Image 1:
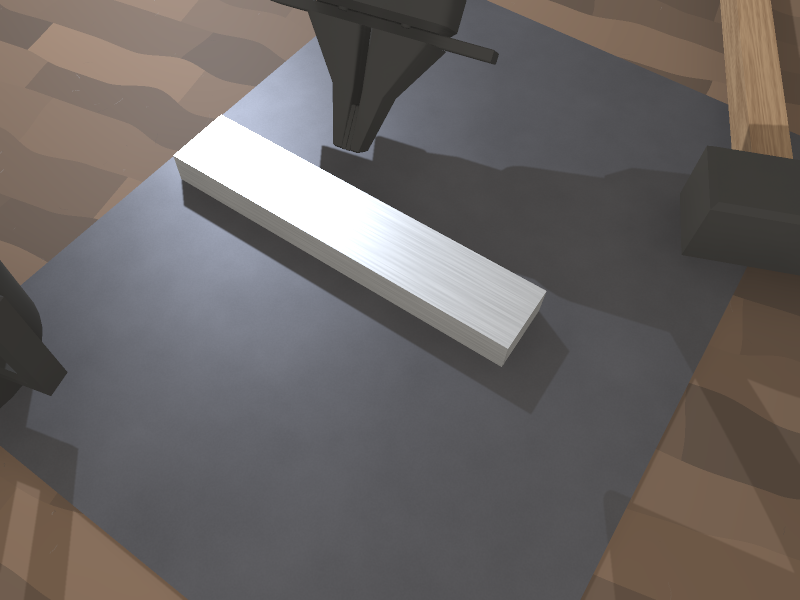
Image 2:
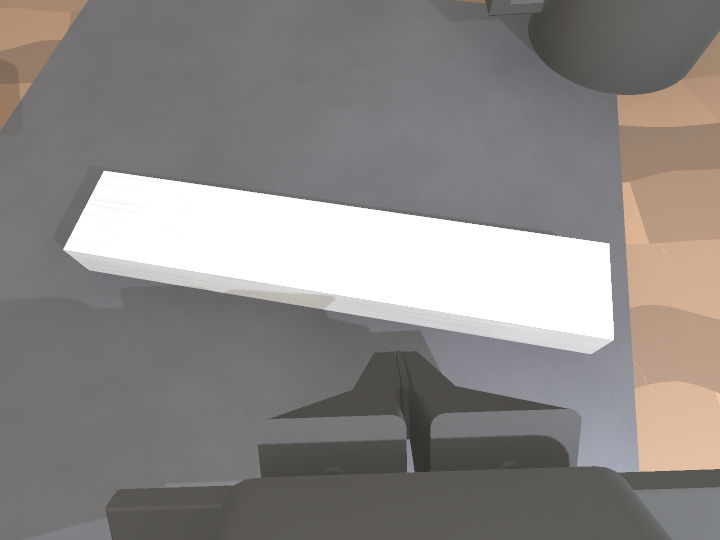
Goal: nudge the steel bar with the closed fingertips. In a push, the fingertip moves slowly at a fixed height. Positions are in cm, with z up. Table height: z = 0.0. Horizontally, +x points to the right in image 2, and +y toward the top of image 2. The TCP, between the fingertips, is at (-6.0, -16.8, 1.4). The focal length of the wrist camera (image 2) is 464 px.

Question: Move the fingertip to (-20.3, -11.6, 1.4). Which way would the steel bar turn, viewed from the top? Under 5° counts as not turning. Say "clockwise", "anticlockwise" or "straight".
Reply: straight
